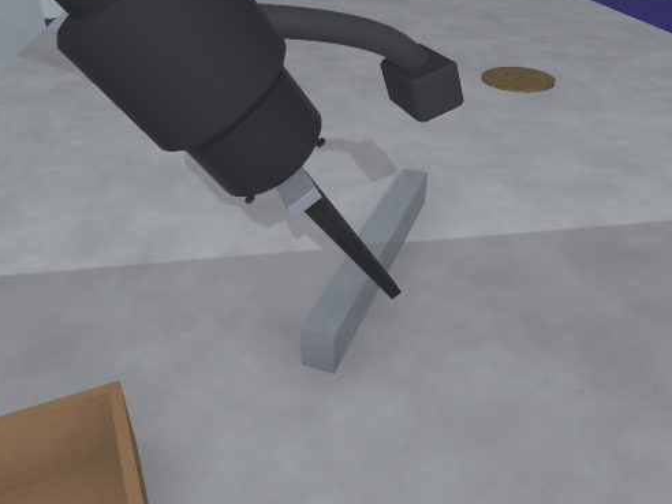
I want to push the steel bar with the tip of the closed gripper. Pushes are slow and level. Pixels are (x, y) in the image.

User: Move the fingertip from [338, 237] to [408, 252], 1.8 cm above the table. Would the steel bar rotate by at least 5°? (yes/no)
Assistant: yes
